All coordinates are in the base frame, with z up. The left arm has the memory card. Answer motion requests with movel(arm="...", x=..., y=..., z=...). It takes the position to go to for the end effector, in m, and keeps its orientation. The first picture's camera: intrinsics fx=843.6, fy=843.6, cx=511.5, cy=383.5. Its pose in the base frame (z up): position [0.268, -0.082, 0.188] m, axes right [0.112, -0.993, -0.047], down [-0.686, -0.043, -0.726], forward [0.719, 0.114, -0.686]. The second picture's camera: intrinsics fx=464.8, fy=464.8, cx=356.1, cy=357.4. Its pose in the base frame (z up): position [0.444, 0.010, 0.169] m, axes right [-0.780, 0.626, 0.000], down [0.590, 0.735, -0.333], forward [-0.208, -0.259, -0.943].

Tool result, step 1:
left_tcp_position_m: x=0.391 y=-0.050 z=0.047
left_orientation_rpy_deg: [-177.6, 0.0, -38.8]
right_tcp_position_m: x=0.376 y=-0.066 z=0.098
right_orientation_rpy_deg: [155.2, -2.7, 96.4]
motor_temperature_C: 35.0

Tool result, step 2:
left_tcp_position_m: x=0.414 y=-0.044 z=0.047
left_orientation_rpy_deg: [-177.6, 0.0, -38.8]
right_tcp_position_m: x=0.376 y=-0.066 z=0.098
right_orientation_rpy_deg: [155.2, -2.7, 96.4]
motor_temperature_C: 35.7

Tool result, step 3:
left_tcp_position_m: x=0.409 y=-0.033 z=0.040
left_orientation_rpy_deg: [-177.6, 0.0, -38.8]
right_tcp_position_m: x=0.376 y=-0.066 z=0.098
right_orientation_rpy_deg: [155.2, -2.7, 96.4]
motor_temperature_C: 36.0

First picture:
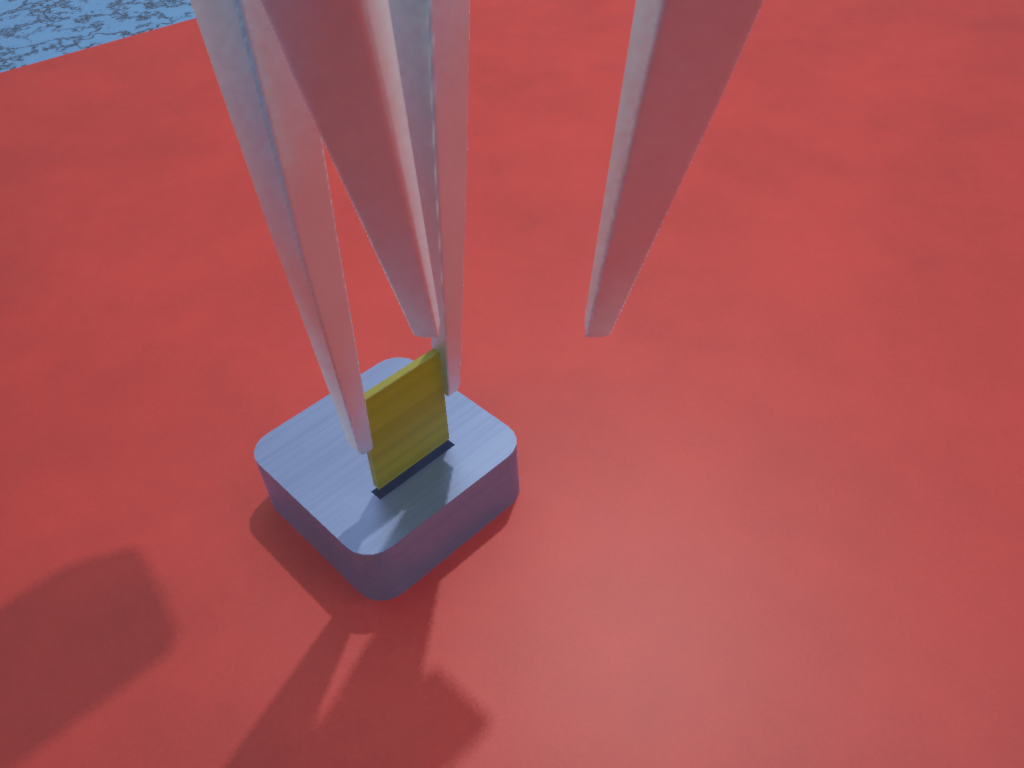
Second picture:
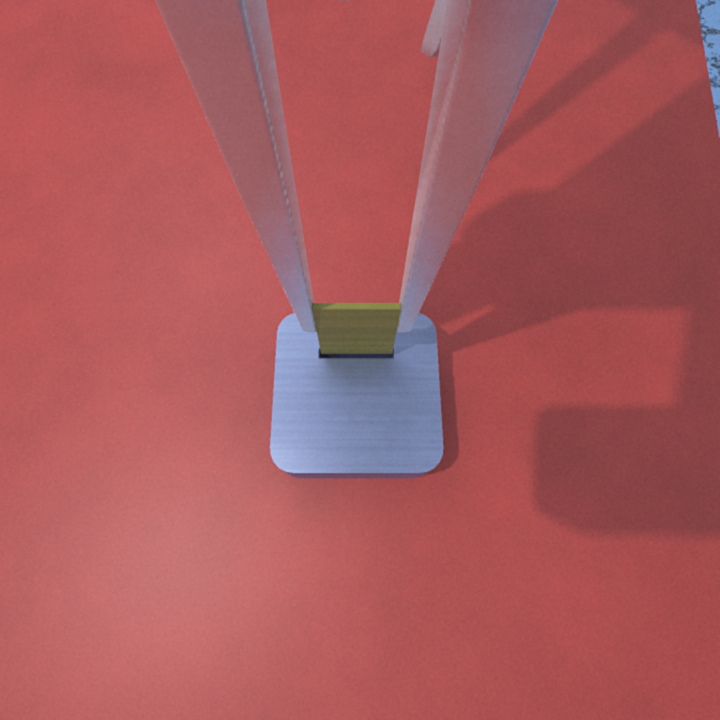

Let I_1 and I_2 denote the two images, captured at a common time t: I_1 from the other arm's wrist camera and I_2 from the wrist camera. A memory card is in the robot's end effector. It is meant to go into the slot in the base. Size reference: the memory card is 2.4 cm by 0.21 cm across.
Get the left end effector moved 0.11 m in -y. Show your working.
Now at x=0.409 y=-0.033 z=0.040
Move by x=0.000 y=-0.110 z=0.000
x: 0.409 + 0.000 = 0.409
y: -0.033 - 0.110 = -0.143
z: 0.040 + 0.000 = 0.040
Final answer: movel(arm="left", x=0.409, y=-0.143, z=0.040)
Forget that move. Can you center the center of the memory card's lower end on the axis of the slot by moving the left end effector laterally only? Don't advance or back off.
movel(arm="left", x=0.409, y=-0.033, z=0.040)
